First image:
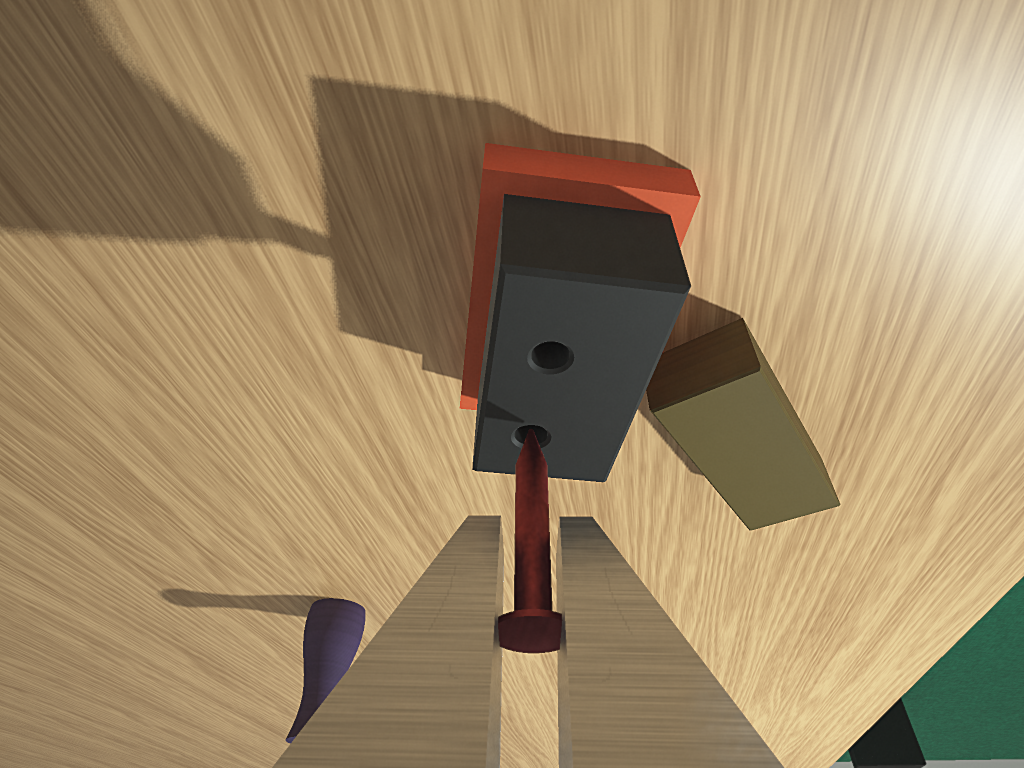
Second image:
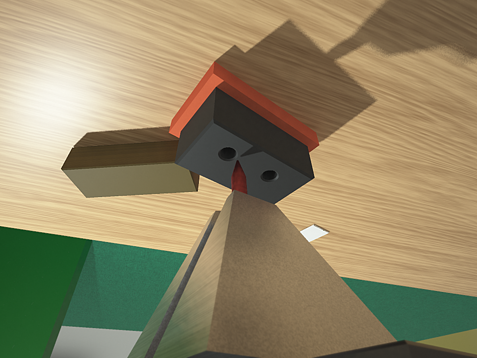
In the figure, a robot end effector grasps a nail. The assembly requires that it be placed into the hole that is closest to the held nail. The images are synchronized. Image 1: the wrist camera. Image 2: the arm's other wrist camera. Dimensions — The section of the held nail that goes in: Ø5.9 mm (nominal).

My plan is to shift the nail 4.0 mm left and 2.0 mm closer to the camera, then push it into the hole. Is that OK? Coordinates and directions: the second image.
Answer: No. Tilt the nail's tail end 3° left, pivoting on its tip. Then make that move, and guide it straight in.
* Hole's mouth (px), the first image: (531, 437)
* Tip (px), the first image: (531, 430)
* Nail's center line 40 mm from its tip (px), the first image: (533, 631)
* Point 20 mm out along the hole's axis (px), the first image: (531, 524)
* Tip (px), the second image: (237, 160)
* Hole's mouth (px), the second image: (228, 154)
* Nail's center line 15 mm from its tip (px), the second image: (239, 190)
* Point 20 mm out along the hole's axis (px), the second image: (226, 193)
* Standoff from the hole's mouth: 1.6 mm
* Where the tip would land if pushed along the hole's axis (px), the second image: (237, 157)
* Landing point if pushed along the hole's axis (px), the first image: (531, 424)
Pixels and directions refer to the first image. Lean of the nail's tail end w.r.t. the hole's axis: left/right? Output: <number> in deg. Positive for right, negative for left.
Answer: 0
